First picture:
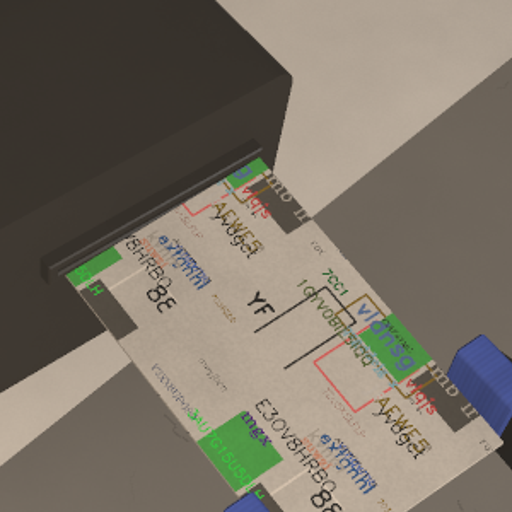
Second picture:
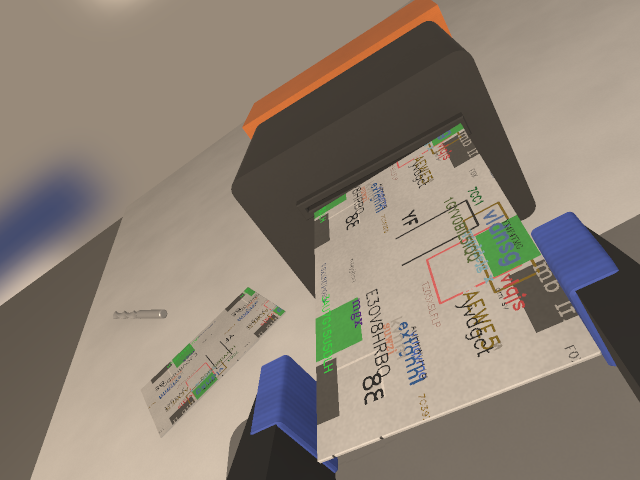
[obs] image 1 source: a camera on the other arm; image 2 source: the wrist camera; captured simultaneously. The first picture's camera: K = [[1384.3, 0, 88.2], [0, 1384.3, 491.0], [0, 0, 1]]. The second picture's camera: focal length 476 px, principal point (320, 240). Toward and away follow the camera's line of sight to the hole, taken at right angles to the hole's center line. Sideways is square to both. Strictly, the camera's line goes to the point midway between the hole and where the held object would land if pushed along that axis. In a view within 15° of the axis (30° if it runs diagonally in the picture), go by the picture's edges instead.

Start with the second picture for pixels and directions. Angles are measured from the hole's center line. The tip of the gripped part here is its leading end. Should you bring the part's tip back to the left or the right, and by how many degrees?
The right, 2°
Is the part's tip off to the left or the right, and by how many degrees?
The left, 2°
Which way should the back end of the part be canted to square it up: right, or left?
It should be canted left.
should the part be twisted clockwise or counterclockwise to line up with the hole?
clockwise
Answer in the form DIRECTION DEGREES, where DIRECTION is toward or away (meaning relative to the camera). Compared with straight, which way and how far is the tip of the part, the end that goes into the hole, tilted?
toward 5
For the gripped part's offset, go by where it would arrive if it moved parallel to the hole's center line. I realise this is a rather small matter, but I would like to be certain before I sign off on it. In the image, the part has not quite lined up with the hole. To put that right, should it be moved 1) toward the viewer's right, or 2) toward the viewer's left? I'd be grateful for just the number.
2
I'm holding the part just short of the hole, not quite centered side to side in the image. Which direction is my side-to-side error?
Rightward.
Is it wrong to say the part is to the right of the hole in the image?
No
